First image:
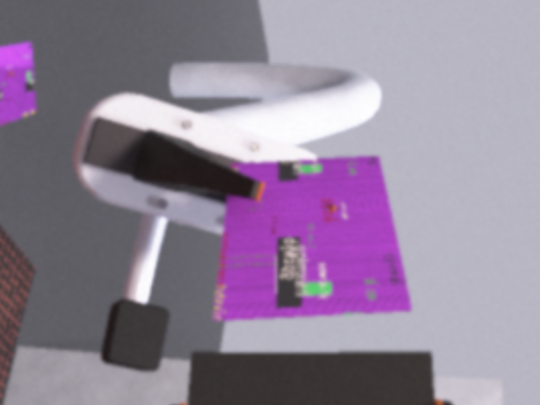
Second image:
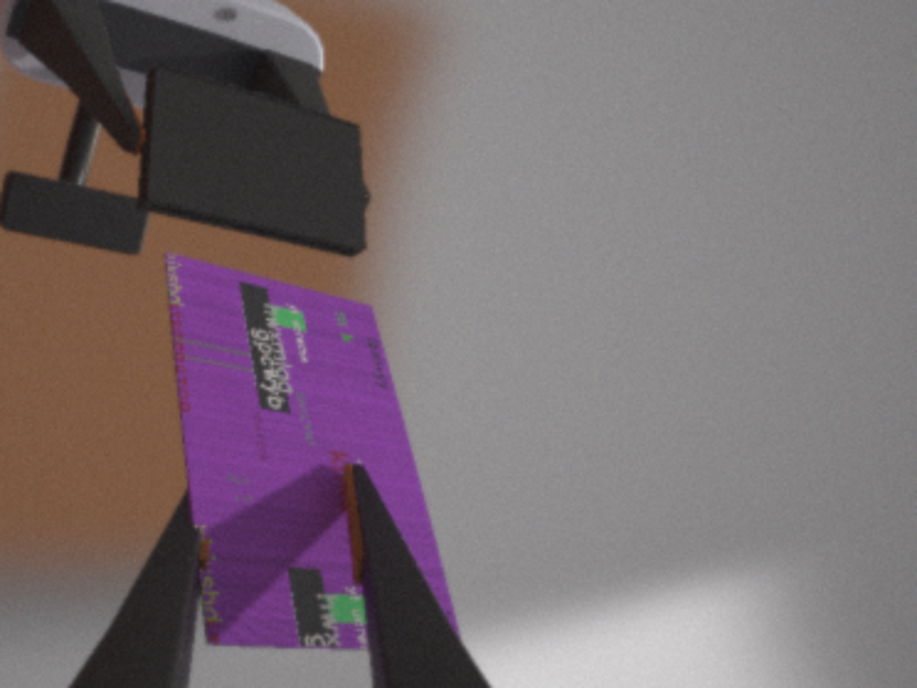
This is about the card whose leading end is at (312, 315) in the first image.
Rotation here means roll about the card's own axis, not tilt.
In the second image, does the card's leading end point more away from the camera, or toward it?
away
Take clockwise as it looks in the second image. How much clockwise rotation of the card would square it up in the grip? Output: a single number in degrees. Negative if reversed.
-30
